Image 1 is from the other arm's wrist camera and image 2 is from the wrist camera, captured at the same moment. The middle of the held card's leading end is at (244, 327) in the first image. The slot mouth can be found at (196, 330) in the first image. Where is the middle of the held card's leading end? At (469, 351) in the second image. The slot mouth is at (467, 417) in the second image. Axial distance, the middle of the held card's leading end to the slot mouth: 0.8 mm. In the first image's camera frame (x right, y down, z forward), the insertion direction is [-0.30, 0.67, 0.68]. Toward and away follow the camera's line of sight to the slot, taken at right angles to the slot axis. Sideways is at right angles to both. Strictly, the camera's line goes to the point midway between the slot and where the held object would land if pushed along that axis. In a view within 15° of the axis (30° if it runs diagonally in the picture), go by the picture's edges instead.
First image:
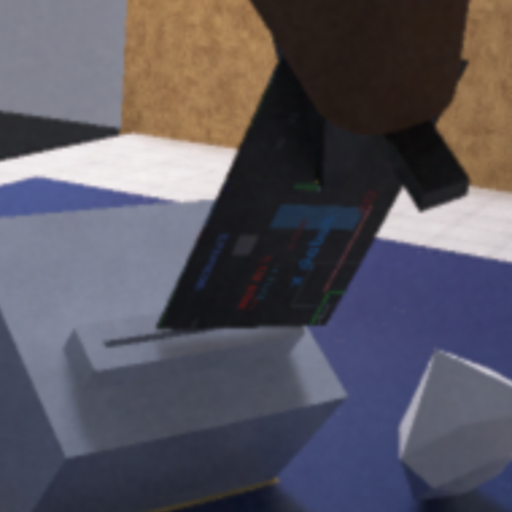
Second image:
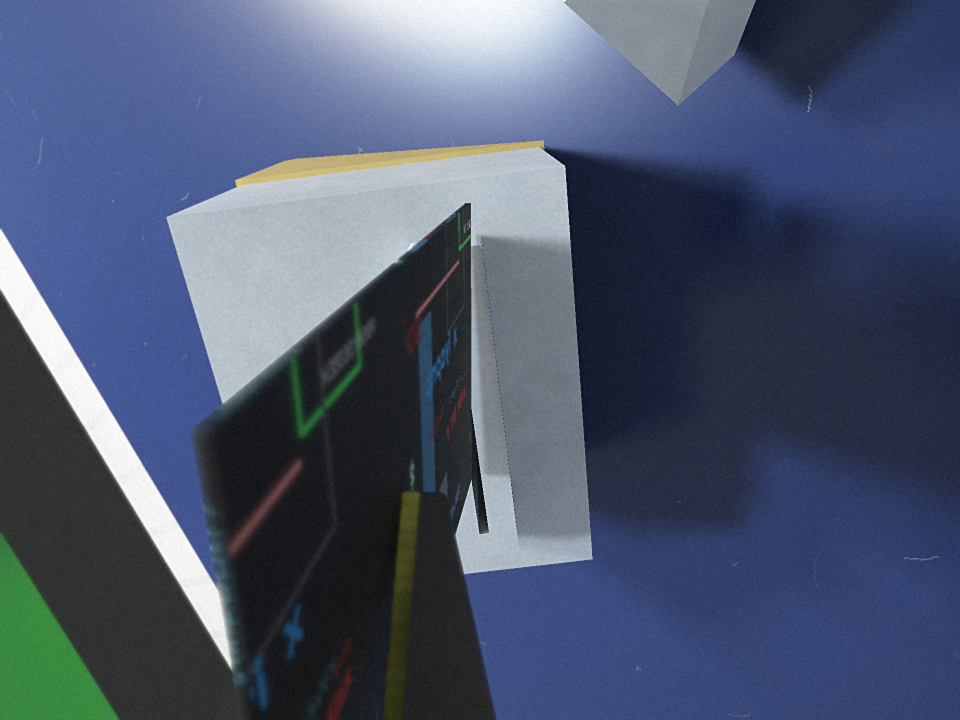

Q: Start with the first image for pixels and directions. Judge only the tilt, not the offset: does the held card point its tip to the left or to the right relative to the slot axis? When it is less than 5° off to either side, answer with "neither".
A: Right
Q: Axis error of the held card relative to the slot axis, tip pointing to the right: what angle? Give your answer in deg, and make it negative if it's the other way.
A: 6
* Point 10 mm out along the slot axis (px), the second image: (467, 443)
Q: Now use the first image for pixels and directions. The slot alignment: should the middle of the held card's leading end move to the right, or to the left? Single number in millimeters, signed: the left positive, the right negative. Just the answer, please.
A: 9.9
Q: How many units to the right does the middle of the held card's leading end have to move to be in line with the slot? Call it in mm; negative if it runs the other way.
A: -9.9
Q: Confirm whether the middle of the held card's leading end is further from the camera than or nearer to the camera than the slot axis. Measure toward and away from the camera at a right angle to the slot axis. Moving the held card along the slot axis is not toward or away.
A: Further
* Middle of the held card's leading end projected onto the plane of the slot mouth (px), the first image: (243, 329)
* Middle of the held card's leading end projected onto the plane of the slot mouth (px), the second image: (469, 349)
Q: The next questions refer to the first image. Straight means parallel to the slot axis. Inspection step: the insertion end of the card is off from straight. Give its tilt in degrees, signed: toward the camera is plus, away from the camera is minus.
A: 7°
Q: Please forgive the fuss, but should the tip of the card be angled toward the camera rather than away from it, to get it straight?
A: No
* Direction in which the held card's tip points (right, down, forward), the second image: [0.14, -0.35, 0.92]
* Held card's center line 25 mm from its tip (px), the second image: (443, 408)
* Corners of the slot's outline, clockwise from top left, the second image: (442, 283), (453, 282), (488, 531), (479, 532)
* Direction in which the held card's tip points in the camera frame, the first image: [-0.27, 0.78, 0.56]
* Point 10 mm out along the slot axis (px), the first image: (212, 306)
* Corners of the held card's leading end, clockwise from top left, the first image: (159, 328), (320, 324), (321, 326), (160, 331)
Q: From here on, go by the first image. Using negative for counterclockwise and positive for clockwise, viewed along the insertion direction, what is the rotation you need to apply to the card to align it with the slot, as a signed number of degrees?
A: -7°
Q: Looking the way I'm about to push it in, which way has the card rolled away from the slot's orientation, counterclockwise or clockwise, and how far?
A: Clockwise, 7°.
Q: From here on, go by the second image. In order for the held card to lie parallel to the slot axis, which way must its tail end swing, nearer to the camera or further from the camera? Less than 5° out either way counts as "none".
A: none
